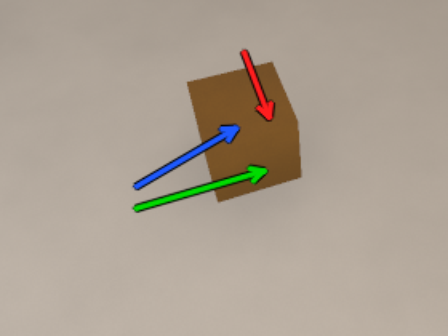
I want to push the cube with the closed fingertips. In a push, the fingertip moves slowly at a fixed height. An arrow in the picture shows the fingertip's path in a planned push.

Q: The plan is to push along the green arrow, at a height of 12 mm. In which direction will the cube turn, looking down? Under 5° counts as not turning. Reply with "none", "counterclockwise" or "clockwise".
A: counterclockwise
